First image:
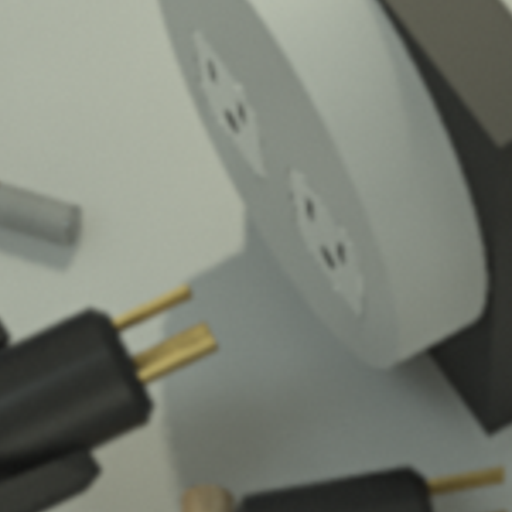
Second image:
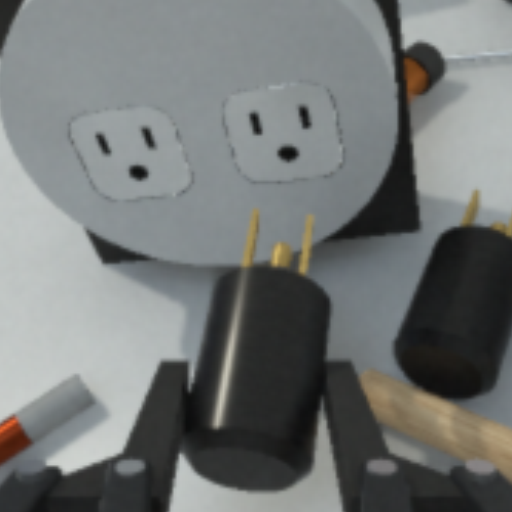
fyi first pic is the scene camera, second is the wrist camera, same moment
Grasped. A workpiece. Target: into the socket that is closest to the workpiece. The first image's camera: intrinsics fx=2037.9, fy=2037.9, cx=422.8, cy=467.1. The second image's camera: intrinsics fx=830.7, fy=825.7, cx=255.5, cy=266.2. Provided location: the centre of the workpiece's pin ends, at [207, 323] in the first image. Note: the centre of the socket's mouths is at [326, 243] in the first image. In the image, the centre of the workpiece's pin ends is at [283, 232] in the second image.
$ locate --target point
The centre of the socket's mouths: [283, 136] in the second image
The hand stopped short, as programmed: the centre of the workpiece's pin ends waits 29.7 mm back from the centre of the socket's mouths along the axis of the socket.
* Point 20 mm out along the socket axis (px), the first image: [244, 287]
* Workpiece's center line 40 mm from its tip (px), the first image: [34, 406]
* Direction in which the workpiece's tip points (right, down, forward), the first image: [0.89, -0.44, 0.07]
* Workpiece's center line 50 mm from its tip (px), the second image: [251, 422]
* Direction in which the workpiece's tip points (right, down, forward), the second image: [0.15, -0.81, 0.57]
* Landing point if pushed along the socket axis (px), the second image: [287, 154]
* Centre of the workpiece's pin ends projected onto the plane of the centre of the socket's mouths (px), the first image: [327, 257]
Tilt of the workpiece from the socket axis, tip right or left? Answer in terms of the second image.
Right
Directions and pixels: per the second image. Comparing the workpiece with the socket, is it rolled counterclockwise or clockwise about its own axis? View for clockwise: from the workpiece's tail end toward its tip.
Clockwise
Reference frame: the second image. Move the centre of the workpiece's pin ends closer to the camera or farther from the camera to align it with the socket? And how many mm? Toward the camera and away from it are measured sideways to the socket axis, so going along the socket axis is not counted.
Closer, 5.9 mm
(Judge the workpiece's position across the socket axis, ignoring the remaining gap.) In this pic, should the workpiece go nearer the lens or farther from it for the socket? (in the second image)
Nearer
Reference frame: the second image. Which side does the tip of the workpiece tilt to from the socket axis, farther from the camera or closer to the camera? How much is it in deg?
Closer, 8°
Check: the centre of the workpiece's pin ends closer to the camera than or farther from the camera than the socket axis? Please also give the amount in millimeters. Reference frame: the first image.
Farther, 5.3 mm
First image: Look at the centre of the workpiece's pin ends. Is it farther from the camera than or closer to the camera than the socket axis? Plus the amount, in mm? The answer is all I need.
Farther, 5.3 mm
